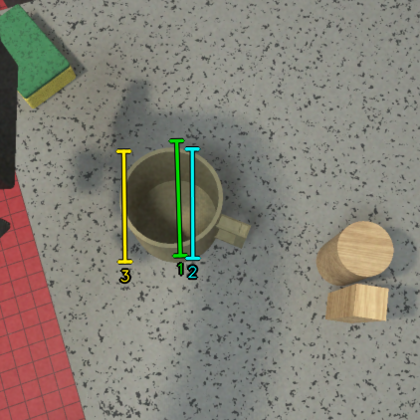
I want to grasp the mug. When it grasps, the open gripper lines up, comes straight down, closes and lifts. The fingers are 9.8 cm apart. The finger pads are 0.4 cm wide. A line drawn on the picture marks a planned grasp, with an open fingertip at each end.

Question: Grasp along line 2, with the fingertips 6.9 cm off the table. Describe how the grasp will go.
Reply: It's held firmly, and lifts cleanly.
